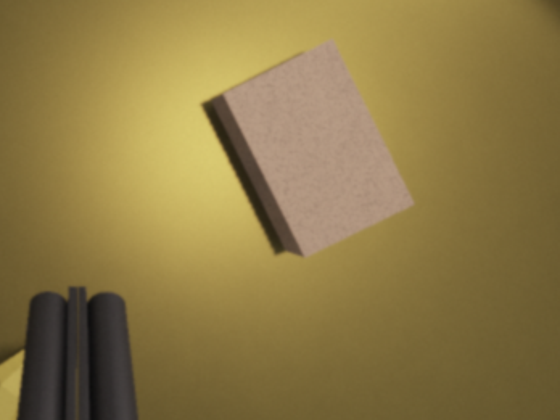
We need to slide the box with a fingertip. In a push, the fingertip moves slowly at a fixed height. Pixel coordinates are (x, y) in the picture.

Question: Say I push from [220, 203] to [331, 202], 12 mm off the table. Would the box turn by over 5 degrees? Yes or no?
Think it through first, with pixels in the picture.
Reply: In the picture, it goes mostly right.
The center of mass is at [308, 150].
The push's line passes below the center of mass.
Pushing right, below the center of mass, turns it counterclockwise.
Answer: Yes
